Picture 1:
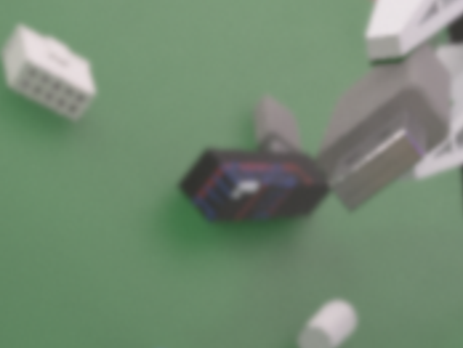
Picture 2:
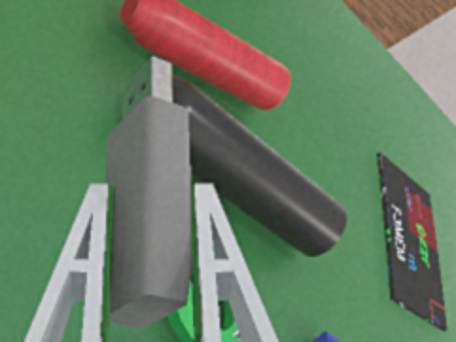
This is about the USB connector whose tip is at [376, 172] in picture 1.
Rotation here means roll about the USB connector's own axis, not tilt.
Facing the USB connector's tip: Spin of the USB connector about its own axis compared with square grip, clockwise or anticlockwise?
Anticlockwise
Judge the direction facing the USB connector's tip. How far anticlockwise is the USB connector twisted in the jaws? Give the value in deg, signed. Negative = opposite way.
30
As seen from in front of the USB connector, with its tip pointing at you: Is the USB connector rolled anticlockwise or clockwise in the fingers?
Anticlockwise
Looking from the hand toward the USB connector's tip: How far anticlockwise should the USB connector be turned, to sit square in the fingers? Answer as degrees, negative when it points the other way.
30
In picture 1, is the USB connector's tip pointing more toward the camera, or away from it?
Toward
